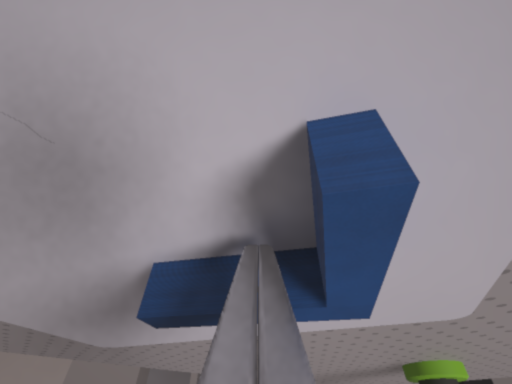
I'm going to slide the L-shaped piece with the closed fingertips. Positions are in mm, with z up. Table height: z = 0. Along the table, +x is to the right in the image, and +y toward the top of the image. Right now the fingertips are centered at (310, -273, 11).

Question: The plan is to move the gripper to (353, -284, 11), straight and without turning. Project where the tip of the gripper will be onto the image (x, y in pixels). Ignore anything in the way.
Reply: (340, 260)

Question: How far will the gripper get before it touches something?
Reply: About 19 mm

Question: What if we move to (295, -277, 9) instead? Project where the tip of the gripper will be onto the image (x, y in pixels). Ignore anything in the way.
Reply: (229, 249)

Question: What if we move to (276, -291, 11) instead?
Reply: (196, 263)

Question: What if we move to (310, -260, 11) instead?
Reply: (258, 233)
